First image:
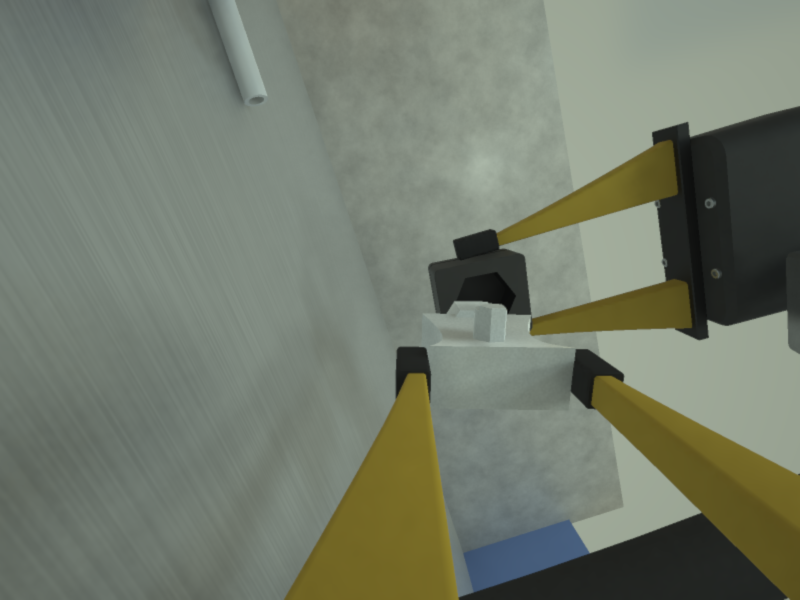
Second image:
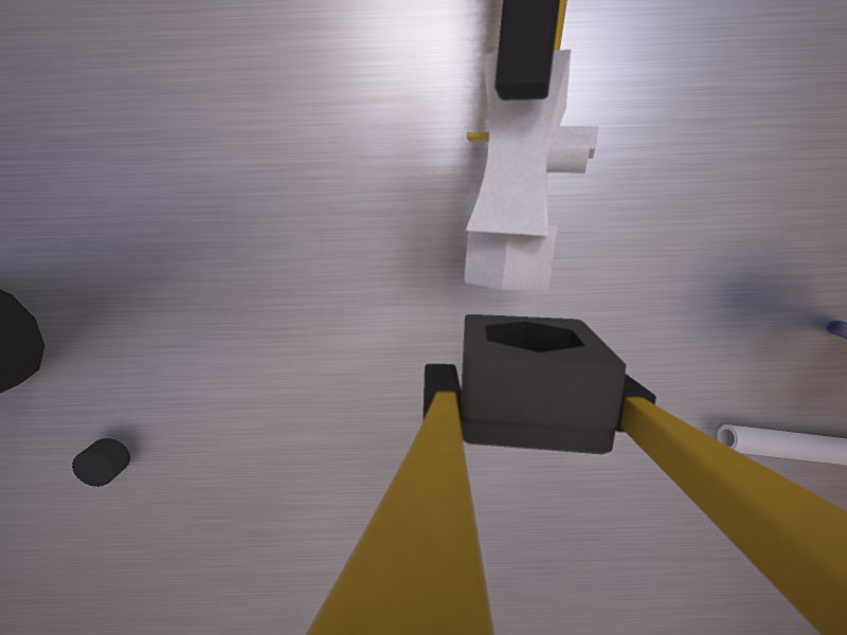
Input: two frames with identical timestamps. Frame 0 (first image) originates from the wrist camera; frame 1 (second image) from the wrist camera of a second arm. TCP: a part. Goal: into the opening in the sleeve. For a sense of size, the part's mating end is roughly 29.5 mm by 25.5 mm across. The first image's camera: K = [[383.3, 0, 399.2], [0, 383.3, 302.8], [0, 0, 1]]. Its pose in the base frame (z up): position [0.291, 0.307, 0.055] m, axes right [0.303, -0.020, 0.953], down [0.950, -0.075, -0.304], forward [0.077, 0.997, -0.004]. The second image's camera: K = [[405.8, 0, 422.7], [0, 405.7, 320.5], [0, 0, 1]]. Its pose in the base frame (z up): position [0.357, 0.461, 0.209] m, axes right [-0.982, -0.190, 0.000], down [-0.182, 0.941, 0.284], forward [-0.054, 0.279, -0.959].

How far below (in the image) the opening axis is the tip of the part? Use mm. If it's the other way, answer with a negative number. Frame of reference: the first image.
+9.2
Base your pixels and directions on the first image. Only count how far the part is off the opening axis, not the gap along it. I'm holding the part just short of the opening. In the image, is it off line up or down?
down
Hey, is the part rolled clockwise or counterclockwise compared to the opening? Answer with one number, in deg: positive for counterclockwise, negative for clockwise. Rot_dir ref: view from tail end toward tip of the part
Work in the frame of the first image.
-12
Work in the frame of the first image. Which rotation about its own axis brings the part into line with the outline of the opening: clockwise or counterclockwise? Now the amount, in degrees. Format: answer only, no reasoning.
12° counterclockwise
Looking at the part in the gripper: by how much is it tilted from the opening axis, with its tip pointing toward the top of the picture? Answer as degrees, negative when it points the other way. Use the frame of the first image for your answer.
-2
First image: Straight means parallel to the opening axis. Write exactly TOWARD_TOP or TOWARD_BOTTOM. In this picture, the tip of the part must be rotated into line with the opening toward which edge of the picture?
TOWARD_TOP
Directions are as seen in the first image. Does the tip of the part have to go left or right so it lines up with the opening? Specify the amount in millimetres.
10.5 mm right
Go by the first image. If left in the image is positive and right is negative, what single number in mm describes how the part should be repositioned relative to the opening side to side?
-10.5 mm
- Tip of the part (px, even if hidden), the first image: [468, 327]
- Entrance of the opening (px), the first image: [484, 301]
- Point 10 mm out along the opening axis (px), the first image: [490, 306]
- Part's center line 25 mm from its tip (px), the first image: [479, 345]
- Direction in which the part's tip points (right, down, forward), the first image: [0.01, -0.21, 0.98]
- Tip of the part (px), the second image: [507, 284]
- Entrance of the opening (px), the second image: [531, 335]
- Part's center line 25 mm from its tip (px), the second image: [516, 204]
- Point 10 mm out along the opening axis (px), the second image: [534, 302]
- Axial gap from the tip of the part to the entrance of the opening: 12.7 mm
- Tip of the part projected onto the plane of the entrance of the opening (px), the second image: [504, 323]
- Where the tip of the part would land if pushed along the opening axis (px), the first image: [462, 320]
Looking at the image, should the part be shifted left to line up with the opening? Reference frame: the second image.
No
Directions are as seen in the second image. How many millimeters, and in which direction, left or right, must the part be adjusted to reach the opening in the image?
8.6 mm, right
